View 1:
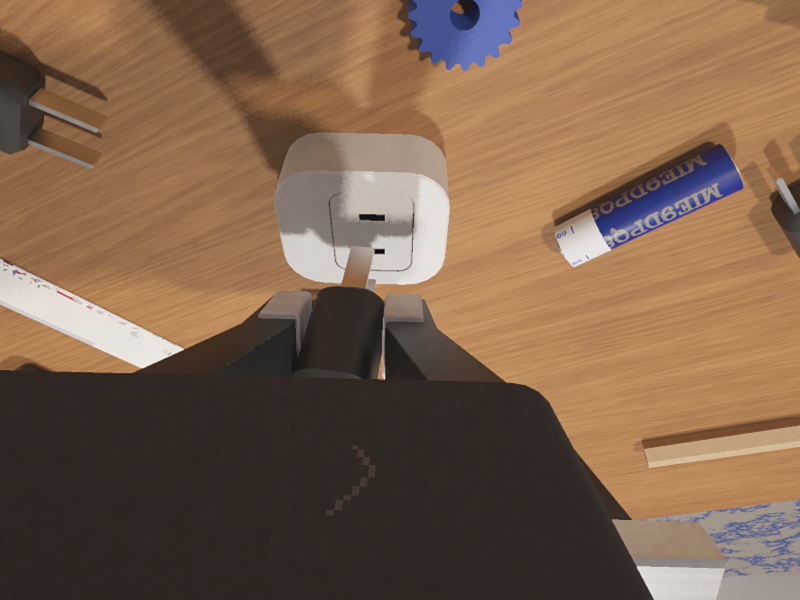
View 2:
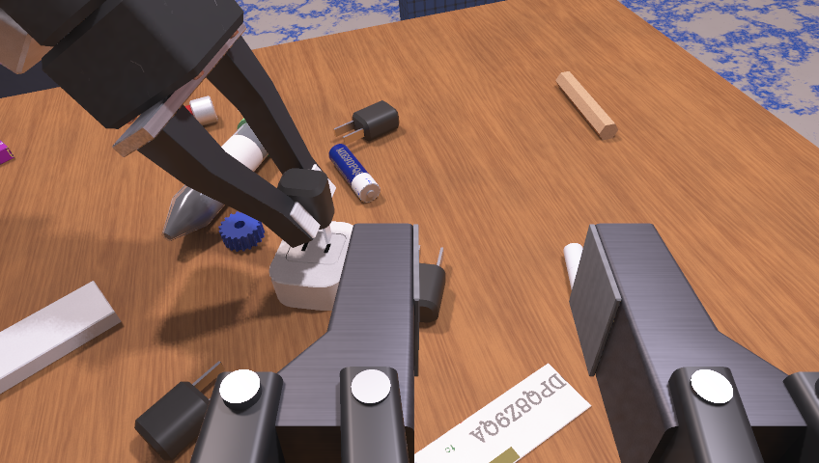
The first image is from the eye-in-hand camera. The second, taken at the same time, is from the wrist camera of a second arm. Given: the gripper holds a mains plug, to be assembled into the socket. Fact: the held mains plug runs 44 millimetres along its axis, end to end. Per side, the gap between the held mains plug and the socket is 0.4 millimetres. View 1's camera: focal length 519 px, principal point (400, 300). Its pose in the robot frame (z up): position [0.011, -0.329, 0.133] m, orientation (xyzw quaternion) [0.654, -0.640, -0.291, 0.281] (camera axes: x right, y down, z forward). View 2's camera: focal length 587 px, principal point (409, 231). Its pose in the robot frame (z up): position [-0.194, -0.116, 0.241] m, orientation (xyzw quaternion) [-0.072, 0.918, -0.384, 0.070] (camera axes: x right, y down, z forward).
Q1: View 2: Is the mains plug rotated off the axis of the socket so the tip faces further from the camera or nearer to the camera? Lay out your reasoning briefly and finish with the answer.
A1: Tip at (317, 238)
30 mm back along its center line: (307, 199)
If it were straight, that would be at (306, 195)
The difference has a component of 4.5 px nearer to the camera
At about 1.3 px/mm, that's 4.5 / 1.3 = 3.5 mm
Its back end leans asin(3.5 / 30) = 7° that way, so its tip points further from the camera
Answer: further
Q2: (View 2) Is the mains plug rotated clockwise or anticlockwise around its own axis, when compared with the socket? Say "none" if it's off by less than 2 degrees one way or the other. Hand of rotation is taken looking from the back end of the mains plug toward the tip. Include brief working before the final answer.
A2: Across its tip, its midline runs from (304, 237) to (330, 240)
Matched to the socket, that would run from (304, 237) to (330, 240)
So it's rolled about 0°
Answer: none
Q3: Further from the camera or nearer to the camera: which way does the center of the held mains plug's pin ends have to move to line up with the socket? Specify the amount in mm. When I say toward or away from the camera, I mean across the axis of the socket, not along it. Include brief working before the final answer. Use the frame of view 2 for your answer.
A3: View 2: tip at (317, 238), socket at (316, 247)
View 1: tip at (364, 264), socket at (372, 234)
Let g be the gap along the axis, d the offset away from view 2's camera, and s the offset to the right in view 2
s ≈ 1.9 mm
In view 2 it looks 4.3 mm out along the axis: 0.72 g + 0.69 d = 4.3
In view 1 it looks 8.3 mm out along the axis: 0.65 g - 0.41 d + 0.64 s = 8.3
Solving: g = 8.9 mm, d = -3.1 mm
Answer: 3.1 mm further
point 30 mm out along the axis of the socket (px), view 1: (365, 314)
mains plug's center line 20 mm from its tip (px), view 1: (351, 320)
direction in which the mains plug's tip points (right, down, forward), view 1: [0.13, -0.76, 0.63]
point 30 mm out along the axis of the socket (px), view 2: (305, 205)
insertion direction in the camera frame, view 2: [0.07, 0.72, 0.69]
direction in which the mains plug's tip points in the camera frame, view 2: [0.05, 0.63, 0.77]
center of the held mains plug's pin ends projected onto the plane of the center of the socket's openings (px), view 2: (320, 250)
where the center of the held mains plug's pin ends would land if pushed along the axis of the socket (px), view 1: (366, 242)
